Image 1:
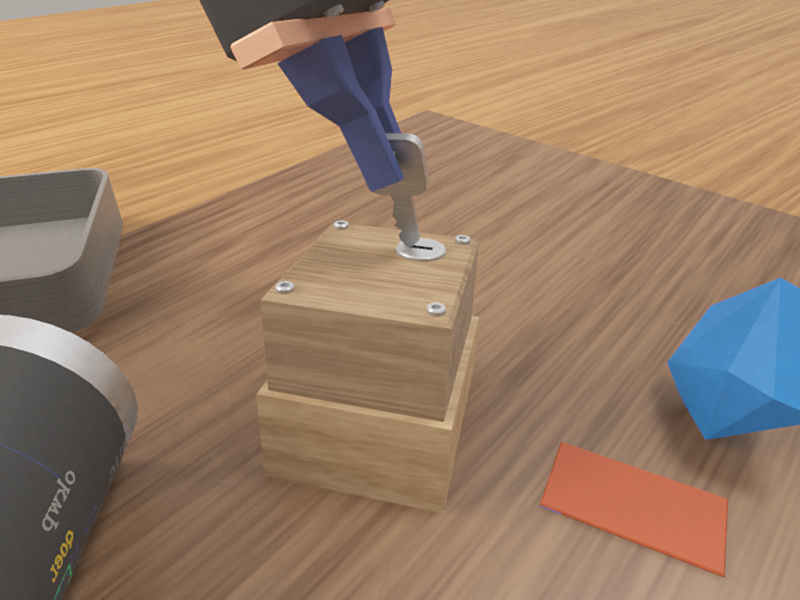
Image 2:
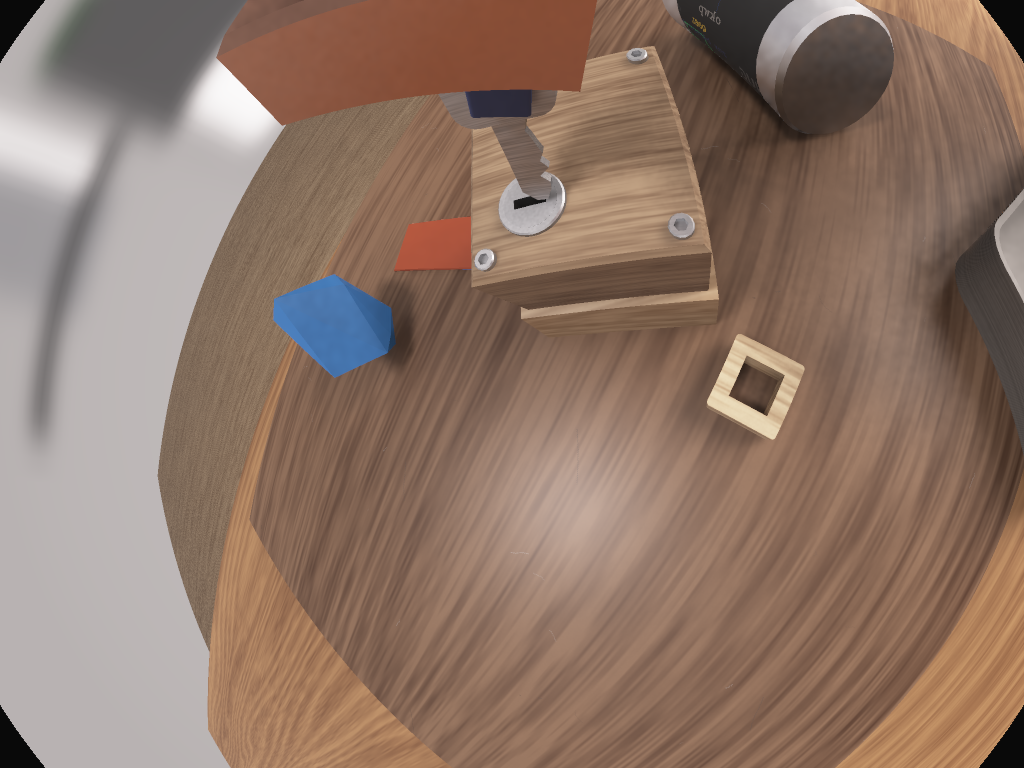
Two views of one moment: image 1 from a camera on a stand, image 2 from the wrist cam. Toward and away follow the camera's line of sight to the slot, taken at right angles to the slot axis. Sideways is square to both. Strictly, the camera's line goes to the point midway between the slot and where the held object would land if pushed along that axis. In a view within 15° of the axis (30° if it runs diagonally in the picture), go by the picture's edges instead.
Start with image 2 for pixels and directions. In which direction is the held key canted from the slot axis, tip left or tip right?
left
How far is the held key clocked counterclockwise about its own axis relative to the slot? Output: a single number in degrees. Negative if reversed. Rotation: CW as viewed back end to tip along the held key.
-3
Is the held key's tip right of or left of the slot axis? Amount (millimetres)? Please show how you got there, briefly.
Tip at (543, 196), slot at (529, 201)
Gap along the axis ≈ 0.7 mm
Pushed straight in, it lands at (544, 197)
Its miss has a component of 13.5 px right
Scale that way ≈ 4.21 px/mm
Offset = 13.5 / 4.21 = 3.2 mm
Final answer: right, 3.2 mm
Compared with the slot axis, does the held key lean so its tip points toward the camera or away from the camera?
toward
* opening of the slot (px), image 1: (421, 247)
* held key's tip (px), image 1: (410, 244)
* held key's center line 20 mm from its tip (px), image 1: (400, 197)
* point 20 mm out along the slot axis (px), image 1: (424, 191)
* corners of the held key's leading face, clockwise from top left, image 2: (539, 193), (549, 192), (548, 198), (538, 200)
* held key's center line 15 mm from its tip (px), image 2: (522, 145)
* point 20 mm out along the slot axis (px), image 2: (484, 160)
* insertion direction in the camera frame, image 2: [0.47, 0.00, 0.88]
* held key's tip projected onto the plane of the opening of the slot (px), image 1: (410, 246)
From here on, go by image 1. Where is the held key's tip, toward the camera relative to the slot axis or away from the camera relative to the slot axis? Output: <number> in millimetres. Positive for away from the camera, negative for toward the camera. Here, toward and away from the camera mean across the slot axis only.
0.8
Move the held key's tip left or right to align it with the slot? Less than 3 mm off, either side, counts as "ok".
right
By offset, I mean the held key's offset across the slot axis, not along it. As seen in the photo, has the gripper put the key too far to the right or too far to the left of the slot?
It has put it too far to the left.
